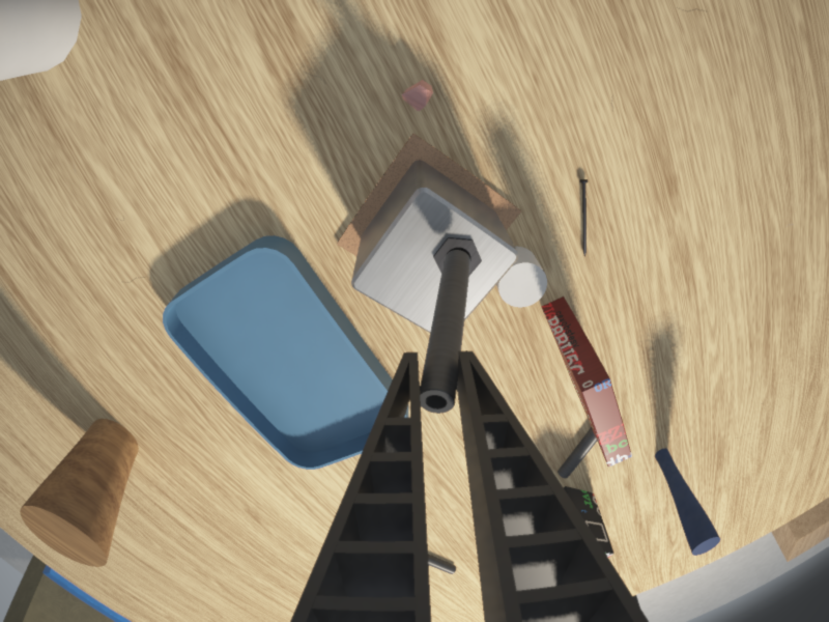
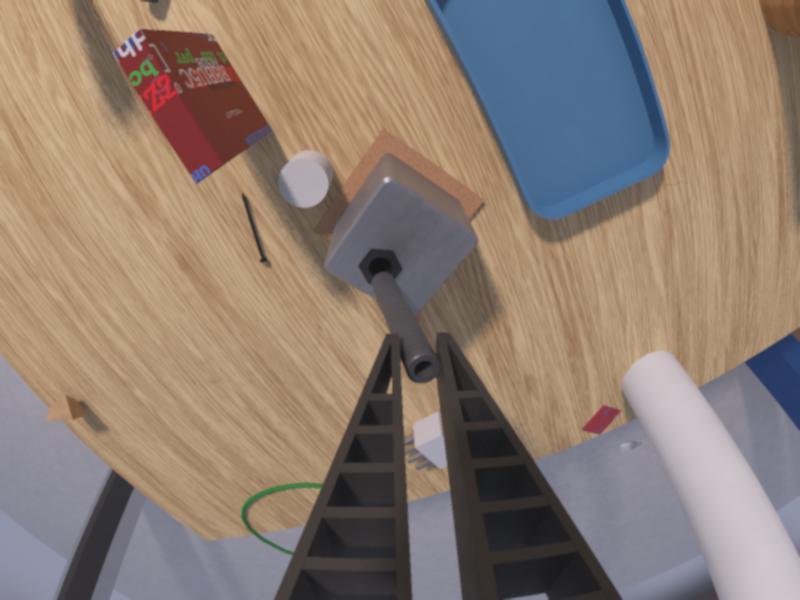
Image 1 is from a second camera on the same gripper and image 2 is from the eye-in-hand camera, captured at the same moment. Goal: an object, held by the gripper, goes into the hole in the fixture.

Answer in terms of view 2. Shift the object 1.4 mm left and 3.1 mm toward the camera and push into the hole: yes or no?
No. Tilt the object's tail end 10° left and 8° away from the camera, pivoting on its tip. Then make that move, and guide it straight in.
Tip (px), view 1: (457, 261)
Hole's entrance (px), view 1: (457, 259)
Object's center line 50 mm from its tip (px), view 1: (444, 347)
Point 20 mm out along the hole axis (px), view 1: (463, 281)
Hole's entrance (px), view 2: (380, 268)
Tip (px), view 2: (383, 283)
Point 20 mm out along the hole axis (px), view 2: (380, 289)
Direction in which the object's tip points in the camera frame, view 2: [-0.19, -0.38, 0.90]
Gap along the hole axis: 8.8 mm
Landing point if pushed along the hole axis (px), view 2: (383, 274)
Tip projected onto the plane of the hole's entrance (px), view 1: (455, 252)
